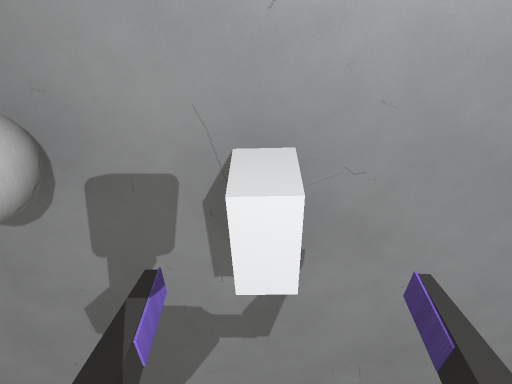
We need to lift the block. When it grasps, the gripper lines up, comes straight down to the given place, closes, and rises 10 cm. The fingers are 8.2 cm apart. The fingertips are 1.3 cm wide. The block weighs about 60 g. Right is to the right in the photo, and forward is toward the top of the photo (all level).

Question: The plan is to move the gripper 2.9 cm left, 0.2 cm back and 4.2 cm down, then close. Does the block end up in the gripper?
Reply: Yes

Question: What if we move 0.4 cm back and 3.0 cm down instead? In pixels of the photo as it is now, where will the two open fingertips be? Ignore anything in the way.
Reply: (183, 229) and (378, 232)

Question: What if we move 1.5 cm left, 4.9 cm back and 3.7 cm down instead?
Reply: (169, 284) and (325, 286)

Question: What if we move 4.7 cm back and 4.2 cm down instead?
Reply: (198, 273) and (353, 276)

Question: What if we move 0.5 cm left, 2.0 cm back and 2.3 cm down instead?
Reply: (174, 266) and (363, 269)
